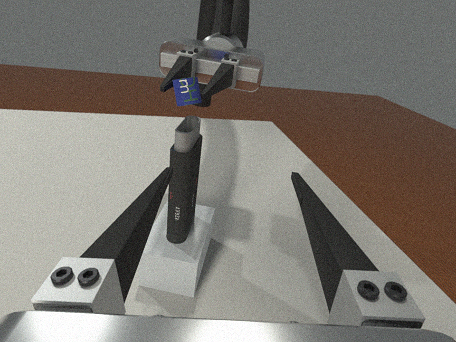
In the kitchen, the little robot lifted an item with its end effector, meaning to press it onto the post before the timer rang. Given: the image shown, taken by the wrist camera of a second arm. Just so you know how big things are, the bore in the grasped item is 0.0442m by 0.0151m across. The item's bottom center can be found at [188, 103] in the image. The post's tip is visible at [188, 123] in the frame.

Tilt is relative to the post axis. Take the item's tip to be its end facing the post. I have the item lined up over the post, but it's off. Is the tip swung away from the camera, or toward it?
Toward the camera.
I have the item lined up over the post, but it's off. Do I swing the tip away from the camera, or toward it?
Away from the camera.
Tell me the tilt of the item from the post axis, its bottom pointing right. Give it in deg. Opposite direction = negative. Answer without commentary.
14.3
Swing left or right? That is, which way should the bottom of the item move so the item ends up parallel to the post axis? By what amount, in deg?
Left, 14.3 deg
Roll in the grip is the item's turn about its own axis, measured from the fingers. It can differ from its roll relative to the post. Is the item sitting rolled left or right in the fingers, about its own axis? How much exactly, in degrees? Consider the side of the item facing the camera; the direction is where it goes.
Right, 16.9 deg
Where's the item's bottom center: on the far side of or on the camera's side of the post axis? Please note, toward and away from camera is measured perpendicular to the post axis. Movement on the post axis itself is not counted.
Far side
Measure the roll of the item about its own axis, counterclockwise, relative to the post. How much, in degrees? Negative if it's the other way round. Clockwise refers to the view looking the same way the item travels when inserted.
18.6
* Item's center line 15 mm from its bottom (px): [185, 84]
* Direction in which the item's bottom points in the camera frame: [0.14, 0.95, 0.29]
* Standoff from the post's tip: 14 mm
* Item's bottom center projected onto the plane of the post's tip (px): [187, 119]
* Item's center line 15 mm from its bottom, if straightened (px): [189, 85]
